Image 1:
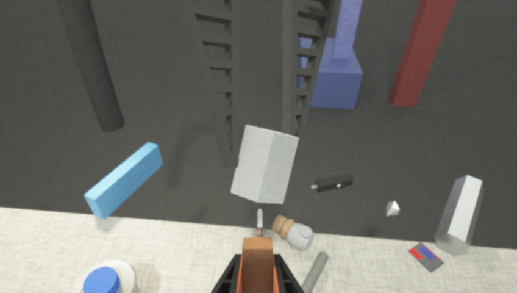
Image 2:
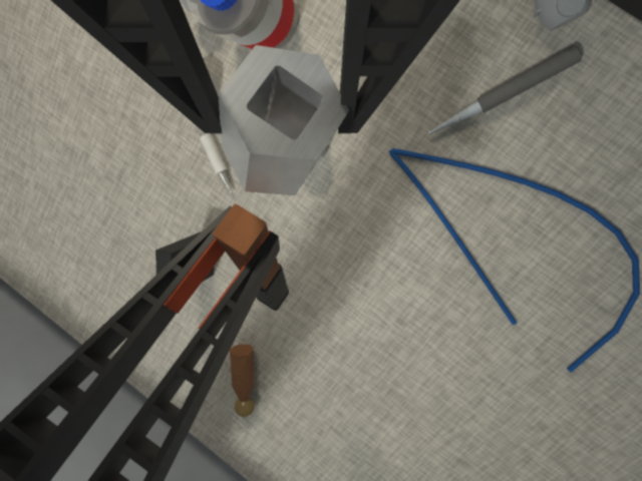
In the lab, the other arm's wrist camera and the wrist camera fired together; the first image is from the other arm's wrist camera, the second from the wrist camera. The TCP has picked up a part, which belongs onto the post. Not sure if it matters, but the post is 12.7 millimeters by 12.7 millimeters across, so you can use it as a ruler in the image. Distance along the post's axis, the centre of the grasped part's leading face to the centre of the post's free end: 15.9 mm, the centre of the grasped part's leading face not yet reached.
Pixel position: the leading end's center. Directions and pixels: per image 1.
(256, 194)
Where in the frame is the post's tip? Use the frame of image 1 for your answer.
(257, 242)
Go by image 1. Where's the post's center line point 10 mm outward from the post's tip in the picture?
(257, 219)
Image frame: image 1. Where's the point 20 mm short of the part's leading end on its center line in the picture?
(265, 155)
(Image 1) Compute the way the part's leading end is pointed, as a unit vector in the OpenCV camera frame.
[-0.23, 0.97, 0.07]
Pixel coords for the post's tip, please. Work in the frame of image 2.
(239, 228)
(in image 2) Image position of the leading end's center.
(272, 152)
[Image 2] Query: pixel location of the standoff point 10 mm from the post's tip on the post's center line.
(234, 217)
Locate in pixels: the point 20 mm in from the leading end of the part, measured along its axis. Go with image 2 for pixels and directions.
(279, 124)
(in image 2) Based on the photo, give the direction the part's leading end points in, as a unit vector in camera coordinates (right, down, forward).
[-0.21, 0.15, 0.97]
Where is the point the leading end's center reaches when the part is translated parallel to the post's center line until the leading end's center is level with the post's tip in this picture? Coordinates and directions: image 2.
(276, 176)
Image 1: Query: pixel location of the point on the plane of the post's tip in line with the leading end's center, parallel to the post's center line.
(256, 226)
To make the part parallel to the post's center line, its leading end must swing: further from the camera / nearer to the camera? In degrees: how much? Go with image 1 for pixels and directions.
1° nearer
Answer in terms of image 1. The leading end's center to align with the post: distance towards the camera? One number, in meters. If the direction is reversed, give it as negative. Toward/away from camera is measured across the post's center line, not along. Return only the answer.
0.0215
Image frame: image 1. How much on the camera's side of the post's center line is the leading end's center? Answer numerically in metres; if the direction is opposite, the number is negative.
-0.0215
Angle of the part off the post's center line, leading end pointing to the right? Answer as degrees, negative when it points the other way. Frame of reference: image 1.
-13
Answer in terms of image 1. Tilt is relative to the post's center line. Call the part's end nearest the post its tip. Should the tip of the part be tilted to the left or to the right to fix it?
The tip should be tilted to the right.
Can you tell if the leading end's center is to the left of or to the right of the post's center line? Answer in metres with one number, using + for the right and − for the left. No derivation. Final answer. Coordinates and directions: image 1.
-0.0005
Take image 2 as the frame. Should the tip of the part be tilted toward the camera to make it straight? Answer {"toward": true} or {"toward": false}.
{"toward": true}
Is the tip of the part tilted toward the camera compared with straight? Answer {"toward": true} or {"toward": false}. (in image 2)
{"toward": false}
